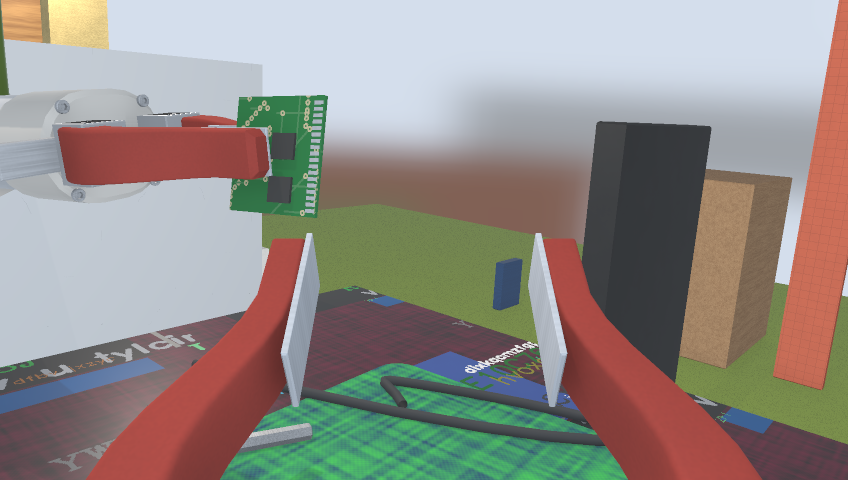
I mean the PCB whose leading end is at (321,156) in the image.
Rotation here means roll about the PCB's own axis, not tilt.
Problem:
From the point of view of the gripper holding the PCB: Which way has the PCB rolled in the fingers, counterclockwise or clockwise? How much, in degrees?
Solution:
Counterclockwise, 16°
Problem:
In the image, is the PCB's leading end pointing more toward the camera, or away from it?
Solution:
Toward
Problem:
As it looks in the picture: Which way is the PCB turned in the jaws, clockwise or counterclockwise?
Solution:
Clockwise
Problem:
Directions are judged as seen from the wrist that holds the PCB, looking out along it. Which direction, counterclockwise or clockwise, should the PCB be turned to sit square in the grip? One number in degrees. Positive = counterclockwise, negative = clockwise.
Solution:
-16
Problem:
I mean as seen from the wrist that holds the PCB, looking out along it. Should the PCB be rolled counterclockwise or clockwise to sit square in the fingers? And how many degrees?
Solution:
Clockwise, 16°
